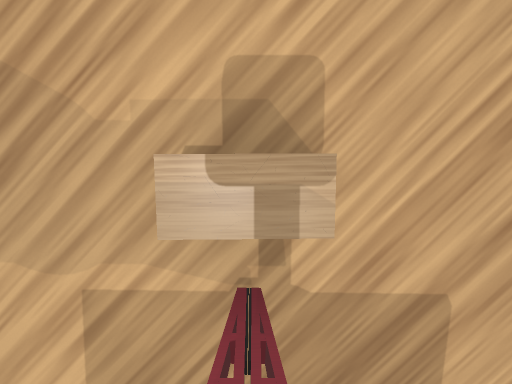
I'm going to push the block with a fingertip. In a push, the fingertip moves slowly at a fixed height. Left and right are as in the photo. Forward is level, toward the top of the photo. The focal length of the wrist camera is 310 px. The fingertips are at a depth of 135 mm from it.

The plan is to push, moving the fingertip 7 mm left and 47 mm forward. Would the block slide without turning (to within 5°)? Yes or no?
No
